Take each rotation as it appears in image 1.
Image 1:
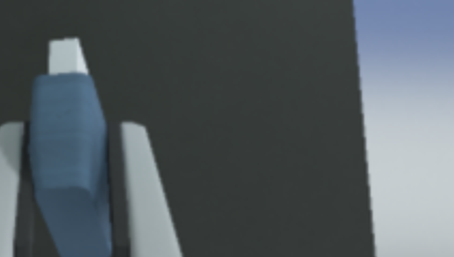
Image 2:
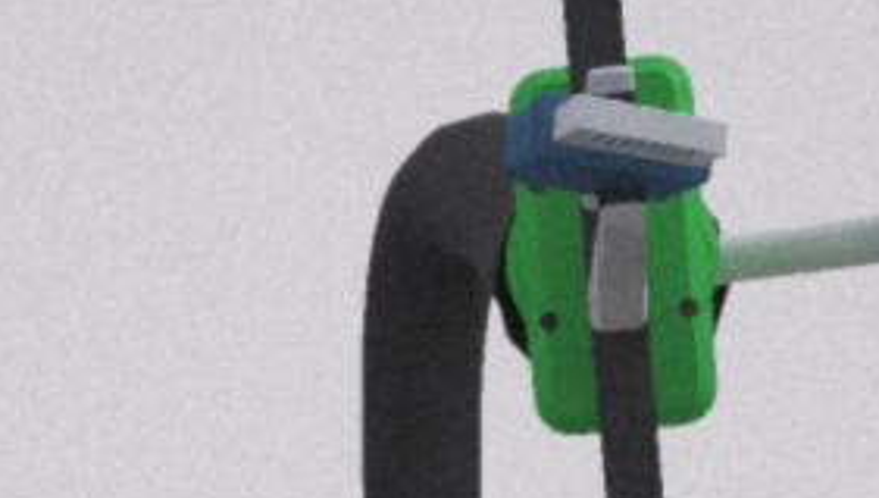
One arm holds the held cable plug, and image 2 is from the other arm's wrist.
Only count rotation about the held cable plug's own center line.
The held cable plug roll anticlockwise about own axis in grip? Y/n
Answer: yes
